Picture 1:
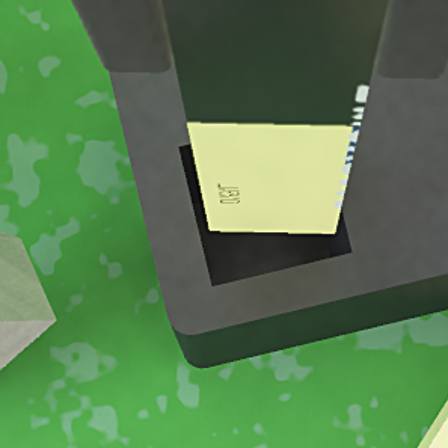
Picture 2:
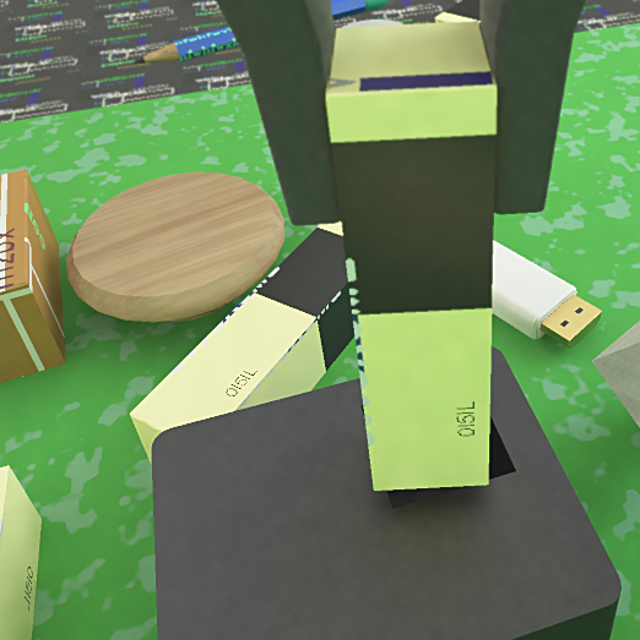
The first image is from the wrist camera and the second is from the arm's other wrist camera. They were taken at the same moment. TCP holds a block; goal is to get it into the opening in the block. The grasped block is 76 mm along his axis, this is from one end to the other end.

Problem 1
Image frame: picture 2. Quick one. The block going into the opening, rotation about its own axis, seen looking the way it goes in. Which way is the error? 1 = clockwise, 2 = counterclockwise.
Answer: 1
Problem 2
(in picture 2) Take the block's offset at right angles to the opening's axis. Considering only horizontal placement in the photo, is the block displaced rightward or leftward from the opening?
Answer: It's displaced leftward.
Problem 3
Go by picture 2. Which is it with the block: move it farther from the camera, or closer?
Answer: Move it farther from the camera, 3.4 mm.
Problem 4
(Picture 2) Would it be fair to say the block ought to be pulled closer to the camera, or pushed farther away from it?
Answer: pushed
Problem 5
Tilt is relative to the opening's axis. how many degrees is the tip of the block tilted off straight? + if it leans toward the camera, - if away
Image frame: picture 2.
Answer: +2°
